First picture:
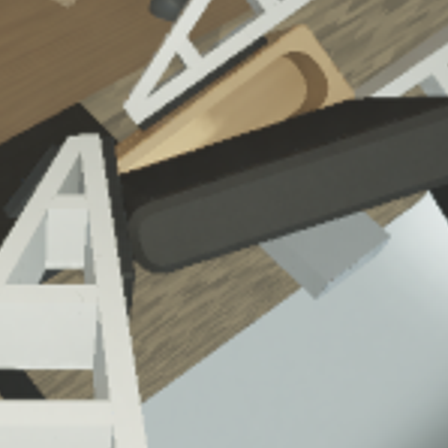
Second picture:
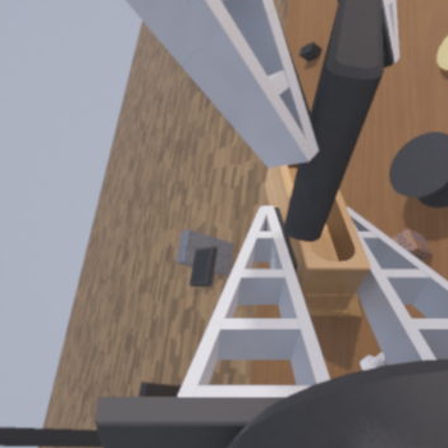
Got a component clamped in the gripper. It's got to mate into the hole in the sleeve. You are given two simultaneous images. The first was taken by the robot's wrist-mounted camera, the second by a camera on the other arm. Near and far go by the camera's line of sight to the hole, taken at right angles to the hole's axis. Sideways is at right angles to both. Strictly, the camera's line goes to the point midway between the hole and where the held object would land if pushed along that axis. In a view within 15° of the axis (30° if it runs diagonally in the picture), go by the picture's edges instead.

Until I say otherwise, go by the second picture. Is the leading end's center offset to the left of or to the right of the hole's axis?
left
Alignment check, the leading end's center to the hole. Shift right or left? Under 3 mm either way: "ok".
ok
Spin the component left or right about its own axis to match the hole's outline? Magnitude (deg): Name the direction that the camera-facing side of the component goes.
19° right
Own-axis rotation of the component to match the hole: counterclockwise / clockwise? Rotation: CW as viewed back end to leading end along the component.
counterclockwise
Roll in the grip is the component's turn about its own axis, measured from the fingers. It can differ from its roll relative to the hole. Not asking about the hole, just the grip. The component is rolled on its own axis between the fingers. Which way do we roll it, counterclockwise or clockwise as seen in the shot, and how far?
Clockwise, 18°
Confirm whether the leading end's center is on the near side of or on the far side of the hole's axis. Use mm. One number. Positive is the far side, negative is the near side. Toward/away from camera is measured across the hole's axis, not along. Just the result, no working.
-4.3
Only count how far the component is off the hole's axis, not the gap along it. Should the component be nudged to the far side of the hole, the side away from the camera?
Yes
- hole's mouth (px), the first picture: (200, 155)
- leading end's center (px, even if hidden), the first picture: (232, 164)
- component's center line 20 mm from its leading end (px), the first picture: (263, 171)
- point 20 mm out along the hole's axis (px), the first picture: (225, 160)
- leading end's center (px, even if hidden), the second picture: (310, 181)
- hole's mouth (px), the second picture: (314, 193)
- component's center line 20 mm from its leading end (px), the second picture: (326, 128)
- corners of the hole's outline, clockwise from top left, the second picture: (280, 143), (314, 143), (360, 261), (314, 261)
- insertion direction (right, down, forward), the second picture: [0.00, 0.67, 0.74]
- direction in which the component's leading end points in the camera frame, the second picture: [0.01, 0.68, 0.73]
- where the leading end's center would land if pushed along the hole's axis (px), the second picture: (305, 198)
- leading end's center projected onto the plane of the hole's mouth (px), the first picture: (222, 161)
